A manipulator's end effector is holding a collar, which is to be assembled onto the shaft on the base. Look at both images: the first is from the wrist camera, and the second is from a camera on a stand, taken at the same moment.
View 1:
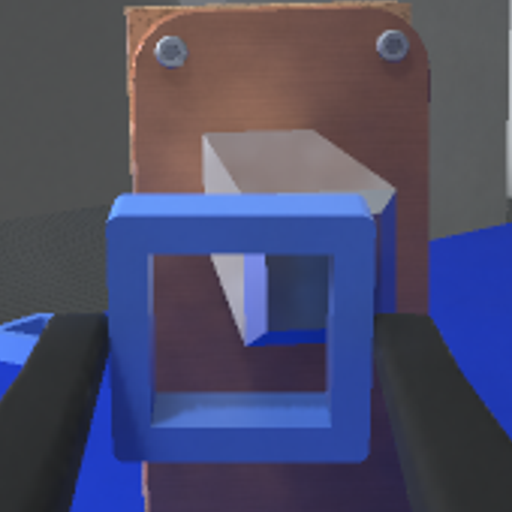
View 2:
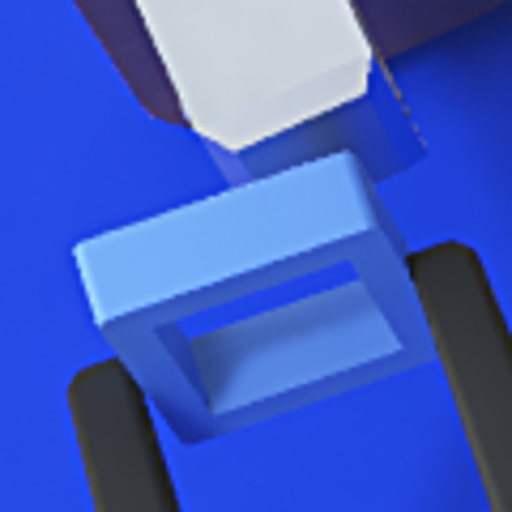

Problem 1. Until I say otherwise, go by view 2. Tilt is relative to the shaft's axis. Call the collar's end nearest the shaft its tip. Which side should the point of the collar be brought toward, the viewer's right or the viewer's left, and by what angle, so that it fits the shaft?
The viewer's left, 5°
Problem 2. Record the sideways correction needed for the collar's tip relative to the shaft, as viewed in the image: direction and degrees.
Left, 5°
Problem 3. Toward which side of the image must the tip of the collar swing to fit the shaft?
Left
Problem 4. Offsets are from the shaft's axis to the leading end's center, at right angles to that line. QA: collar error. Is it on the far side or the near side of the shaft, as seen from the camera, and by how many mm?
Far side, 3.3 mm
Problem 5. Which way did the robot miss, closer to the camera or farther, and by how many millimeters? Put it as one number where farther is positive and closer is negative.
+3.3 mm
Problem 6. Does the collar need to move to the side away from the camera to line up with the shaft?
No
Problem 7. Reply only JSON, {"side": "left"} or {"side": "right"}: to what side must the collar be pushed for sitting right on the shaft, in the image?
{"side": "right"}
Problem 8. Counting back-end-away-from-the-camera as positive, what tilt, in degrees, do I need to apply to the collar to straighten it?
-6 degrees
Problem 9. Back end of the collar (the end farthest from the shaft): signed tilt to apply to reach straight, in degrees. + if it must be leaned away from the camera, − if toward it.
-6°
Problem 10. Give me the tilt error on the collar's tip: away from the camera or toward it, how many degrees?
Toward the camera, 6°
